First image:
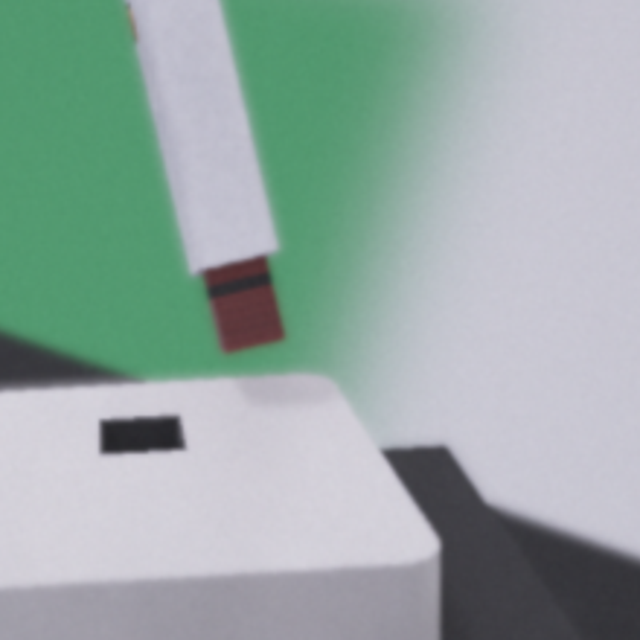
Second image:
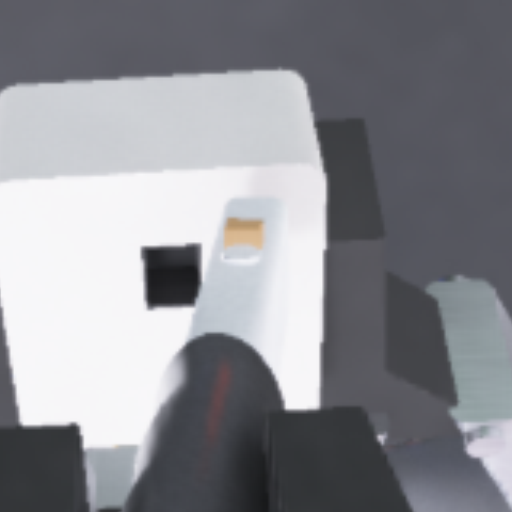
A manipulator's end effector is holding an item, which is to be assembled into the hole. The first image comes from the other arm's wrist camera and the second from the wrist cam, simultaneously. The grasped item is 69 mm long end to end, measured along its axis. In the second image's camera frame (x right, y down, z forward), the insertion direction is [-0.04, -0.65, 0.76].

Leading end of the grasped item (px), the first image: [252, 347]
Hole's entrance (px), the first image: [141, 434]
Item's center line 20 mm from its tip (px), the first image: [186, 69]
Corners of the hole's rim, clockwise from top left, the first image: [102, 419], [176, 415], [183, 449], [102, 454]
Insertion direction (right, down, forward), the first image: [0.06, 0.96, 0.26]
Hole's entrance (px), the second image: [172, 277]
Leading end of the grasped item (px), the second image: [263, 234]
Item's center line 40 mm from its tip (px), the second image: [207, 489]
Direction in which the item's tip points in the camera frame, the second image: [0.15, -0.45, 0.88]
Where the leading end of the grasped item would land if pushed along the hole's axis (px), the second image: [259, 210]
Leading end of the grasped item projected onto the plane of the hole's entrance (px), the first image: [254, 395]
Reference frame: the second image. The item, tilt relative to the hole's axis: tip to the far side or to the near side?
Far side
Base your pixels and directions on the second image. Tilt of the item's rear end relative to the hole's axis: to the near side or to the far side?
Near side
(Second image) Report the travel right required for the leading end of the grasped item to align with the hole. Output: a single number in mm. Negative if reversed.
-9
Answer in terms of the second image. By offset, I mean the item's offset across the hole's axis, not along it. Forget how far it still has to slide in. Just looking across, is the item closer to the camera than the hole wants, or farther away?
closer
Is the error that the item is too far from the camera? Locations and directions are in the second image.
No
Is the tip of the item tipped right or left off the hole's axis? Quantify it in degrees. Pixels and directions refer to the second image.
Right, 9°
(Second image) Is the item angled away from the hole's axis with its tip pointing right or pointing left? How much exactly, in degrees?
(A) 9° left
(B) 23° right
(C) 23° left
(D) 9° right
D
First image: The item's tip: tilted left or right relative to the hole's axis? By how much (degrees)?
Right, 11°
